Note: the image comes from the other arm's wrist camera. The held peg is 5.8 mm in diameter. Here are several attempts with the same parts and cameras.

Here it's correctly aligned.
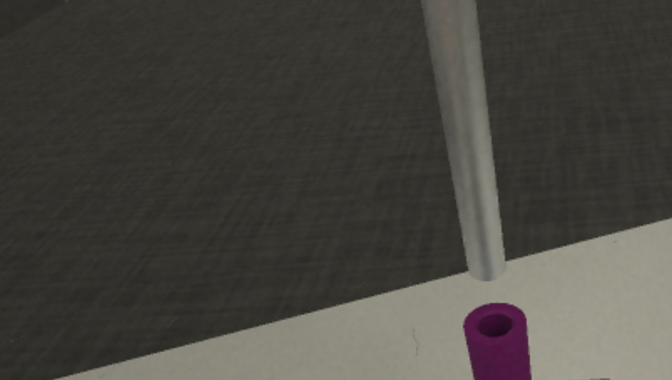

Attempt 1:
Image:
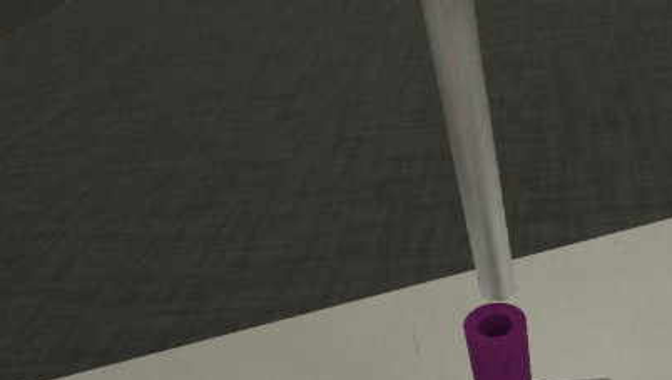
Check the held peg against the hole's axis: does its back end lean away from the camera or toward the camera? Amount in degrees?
away, 4°

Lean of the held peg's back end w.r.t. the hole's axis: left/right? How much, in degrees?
left, 2°

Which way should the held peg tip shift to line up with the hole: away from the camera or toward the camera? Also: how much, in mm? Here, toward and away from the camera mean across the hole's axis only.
toward, 0.3 mm
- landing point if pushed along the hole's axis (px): (502, 320)
